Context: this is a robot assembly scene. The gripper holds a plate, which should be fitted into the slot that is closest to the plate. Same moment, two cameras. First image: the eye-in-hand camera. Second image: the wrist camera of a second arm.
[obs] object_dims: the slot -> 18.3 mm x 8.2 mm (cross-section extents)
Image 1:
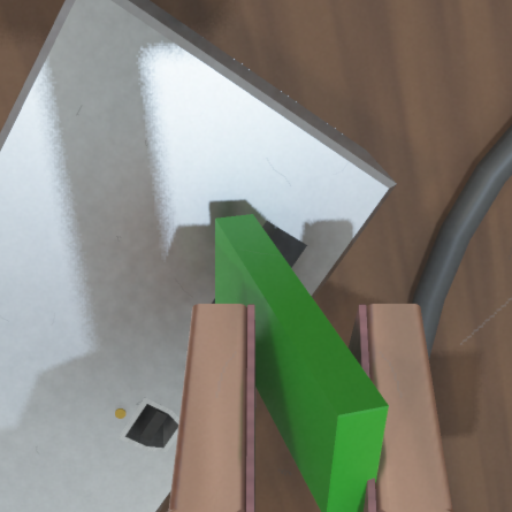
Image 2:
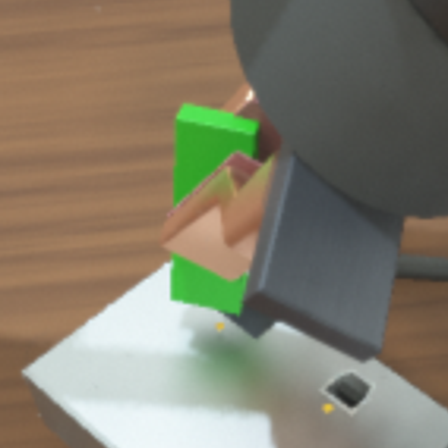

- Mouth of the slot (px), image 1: (256, 277)
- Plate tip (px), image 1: (233, 263)
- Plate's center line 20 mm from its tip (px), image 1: (275, 332)
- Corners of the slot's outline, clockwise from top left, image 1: (266, 220), (307, 245), (247, 331), (207, 309)
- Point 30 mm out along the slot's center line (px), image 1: (281, 362)
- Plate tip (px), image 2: (208, 300)
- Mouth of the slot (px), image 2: (241, 309)
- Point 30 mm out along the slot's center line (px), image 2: (226, 220)
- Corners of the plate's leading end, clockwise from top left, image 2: (177, 285), (245, 299), (239, 315), (170, 301)
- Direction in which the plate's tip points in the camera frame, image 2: [-0.13, 0.74, 0.66]
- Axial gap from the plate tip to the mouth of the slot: 7.8 mm
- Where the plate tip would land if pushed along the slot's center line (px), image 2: (212, 321)
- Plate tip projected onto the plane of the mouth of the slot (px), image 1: (228, 245)
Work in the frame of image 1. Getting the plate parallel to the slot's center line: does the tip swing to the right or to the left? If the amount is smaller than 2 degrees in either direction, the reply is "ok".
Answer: Right
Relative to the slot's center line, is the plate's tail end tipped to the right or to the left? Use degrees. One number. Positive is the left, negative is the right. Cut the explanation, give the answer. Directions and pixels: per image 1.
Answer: -9
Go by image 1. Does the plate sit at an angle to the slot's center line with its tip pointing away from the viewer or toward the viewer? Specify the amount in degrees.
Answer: Toward, 10 degrees
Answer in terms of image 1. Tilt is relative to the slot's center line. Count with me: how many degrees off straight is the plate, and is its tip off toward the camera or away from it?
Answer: 10 degrees, toward the camera.
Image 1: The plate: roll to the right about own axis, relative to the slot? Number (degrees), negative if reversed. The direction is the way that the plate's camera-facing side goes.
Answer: -33
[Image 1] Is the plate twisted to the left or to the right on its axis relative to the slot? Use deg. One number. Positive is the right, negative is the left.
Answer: -33
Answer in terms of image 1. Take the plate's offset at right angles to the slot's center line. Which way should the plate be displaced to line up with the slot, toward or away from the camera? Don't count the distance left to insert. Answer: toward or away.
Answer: away
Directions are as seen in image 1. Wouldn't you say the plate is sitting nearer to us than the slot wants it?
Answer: Yes
